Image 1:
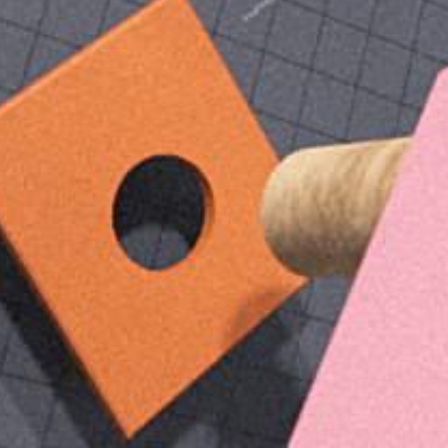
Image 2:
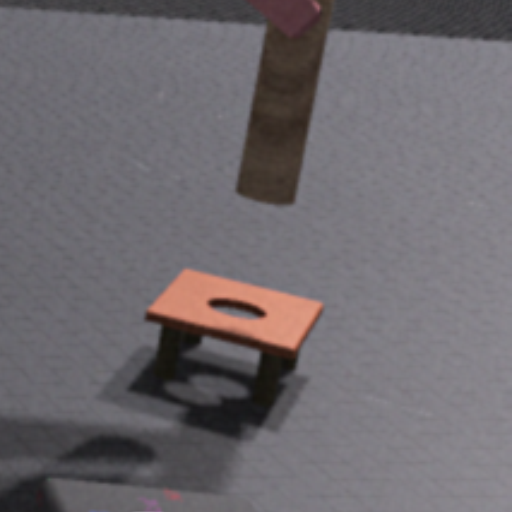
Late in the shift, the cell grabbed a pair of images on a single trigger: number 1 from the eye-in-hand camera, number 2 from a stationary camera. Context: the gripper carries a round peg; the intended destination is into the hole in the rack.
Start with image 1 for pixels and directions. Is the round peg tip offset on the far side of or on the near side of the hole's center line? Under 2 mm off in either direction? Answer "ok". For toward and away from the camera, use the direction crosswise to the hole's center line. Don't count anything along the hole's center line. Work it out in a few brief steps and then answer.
Image 1: tip at (315, 212), hole at (164, 212)
Image 2: tip at (265, 196), hole at (236, 308)
Let g be the gap along the axis, d the offset away from image 1's camera, and s the offset downward in image 1
s ≈ 0.3 mm
In image 1 it looks 15.9 mm out along the axis: 0.46 g + 0.89 d = 15.9
In image 2 it looks 26.9 mm out along the axis: 0.95 g - 0.2 d - 0.22 s = 26.9
Solving: g = 29.0 mm, d = 2.9 mm
Final answer: far side

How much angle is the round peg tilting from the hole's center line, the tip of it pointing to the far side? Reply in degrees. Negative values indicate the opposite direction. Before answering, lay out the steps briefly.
Tip at (315, 212)
10 mm back along its center line: (367, 209)
If it were straight, that would be at (367, 212)
The difference has a component of 0.2 px to the far side
At about 8.12 px/mm, that's 0.2 / 8.12 = 0.0 mm
Its back end leans asin(0.0 / 10) = 0° that way
Final answer: 0
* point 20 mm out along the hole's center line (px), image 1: (248, 210)
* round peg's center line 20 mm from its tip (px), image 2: (280, 114)
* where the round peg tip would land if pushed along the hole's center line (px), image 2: (245, 313)
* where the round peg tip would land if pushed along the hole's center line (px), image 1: (187, 215)

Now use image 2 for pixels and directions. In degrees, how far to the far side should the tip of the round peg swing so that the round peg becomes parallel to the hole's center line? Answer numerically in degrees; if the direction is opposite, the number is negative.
1
